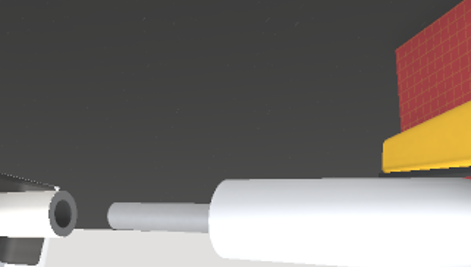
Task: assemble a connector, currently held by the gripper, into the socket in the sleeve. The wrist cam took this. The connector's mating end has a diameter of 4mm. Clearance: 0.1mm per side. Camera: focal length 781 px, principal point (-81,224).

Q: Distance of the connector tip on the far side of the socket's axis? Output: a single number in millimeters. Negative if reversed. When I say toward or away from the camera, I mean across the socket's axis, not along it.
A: 5

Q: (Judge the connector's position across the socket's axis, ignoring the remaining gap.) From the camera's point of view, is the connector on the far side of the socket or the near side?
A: The far side

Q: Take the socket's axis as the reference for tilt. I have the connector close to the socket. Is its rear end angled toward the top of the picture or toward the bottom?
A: Bottom

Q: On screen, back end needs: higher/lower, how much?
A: Higher, 2°

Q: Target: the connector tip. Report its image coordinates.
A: (112,215)

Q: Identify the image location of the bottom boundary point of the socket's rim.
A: (63,228)

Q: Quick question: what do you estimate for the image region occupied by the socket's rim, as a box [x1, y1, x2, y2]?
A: [54, 199, 71, 227]

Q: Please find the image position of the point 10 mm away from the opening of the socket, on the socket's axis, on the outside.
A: (120,213)

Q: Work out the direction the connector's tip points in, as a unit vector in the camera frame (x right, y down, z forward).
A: [-0.67, -0.03, 0.74]

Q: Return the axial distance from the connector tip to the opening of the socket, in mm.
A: 5

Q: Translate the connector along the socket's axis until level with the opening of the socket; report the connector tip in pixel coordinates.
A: (82,216)

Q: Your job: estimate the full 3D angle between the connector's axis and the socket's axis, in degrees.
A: 2
